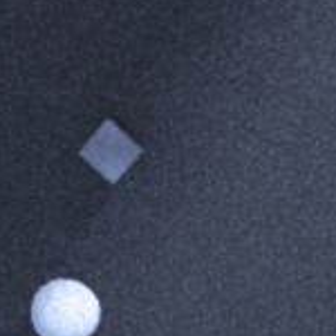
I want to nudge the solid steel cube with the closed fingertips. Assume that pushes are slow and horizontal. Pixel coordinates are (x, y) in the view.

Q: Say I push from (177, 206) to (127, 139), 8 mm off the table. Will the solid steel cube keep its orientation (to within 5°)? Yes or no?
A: No
